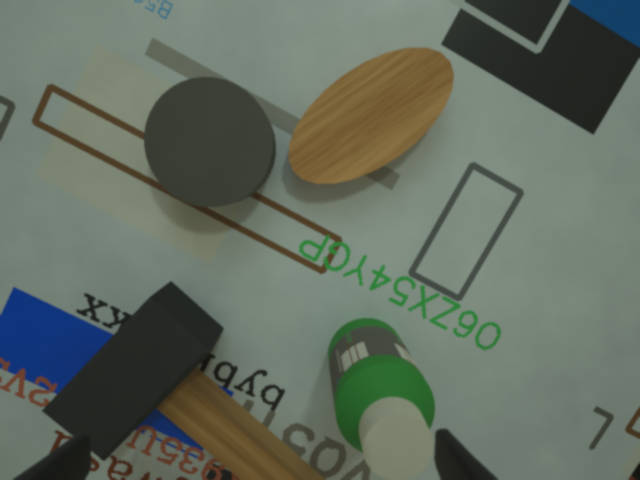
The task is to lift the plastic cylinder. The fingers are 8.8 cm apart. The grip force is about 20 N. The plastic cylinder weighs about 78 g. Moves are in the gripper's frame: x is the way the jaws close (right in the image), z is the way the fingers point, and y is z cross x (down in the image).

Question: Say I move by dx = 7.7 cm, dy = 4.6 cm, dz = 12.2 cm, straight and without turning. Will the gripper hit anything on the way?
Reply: Yes.

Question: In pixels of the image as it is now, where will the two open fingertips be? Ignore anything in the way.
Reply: (345, 390) and (502, 388)
